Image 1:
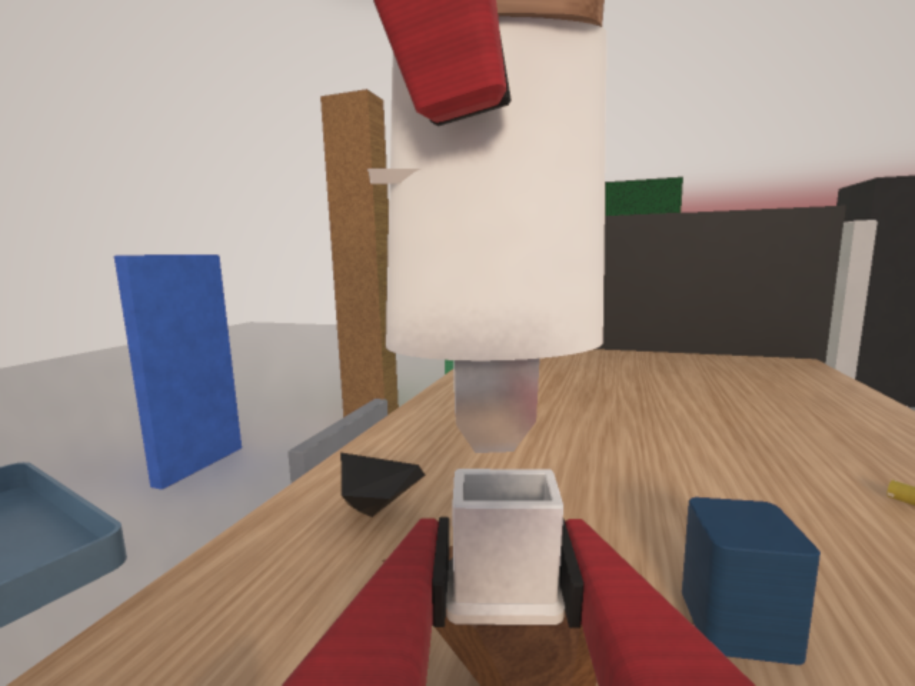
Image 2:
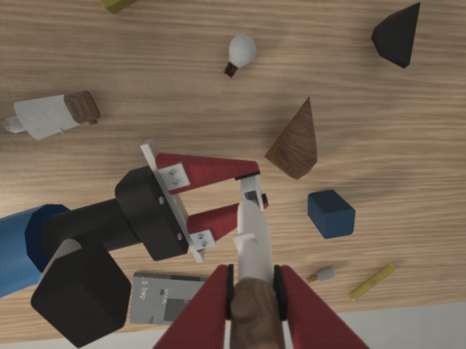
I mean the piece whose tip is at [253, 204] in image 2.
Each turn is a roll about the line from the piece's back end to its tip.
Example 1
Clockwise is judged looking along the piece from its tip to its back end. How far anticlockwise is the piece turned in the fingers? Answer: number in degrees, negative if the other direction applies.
-20

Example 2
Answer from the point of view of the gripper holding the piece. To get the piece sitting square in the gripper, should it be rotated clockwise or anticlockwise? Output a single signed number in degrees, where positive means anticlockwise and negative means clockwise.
-20

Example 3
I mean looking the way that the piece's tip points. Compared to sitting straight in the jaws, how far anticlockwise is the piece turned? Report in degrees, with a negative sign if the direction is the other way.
+20

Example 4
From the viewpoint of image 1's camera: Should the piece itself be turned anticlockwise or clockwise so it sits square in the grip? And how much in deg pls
Clockwise, 20 deg

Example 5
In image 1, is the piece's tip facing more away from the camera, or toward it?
Away
